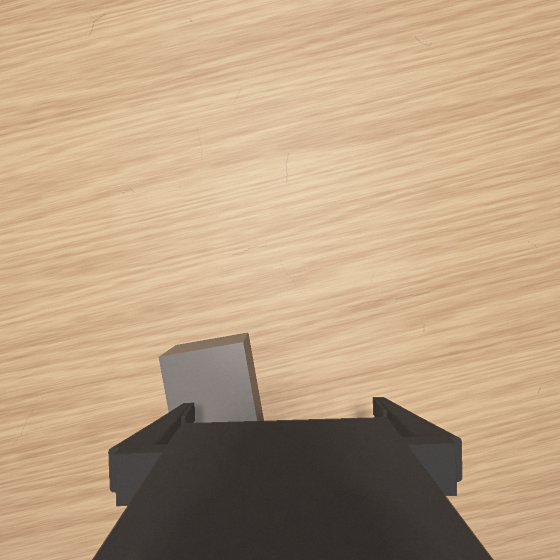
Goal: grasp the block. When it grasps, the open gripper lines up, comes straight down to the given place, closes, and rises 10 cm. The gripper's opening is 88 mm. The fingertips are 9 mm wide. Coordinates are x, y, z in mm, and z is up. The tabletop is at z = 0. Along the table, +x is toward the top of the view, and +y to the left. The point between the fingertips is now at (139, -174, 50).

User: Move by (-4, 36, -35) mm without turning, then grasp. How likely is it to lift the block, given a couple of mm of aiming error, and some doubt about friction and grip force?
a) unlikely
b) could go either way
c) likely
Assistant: c
